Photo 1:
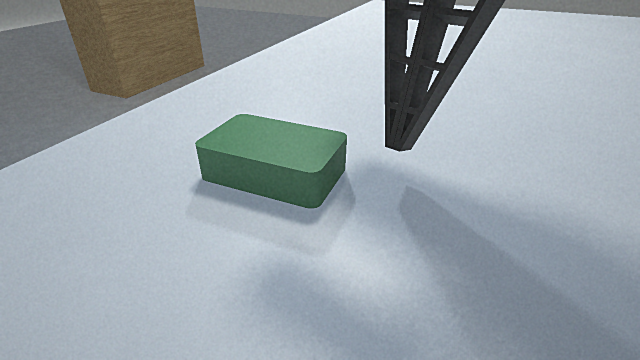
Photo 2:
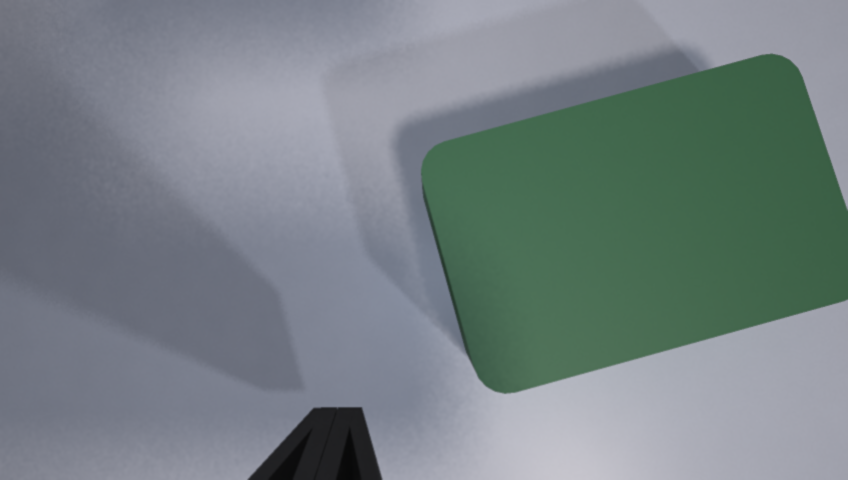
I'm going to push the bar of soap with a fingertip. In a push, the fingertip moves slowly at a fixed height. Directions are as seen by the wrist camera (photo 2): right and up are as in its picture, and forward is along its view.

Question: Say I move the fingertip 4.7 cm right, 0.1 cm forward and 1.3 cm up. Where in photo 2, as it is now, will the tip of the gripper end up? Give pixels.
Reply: [574, 380]

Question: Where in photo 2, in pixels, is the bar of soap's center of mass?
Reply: [619, 225]

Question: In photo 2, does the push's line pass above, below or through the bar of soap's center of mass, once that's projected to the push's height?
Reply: Below it

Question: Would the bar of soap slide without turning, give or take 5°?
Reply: No

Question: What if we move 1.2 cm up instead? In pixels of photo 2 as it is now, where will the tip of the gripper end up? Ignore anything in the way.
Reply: [340, 387]
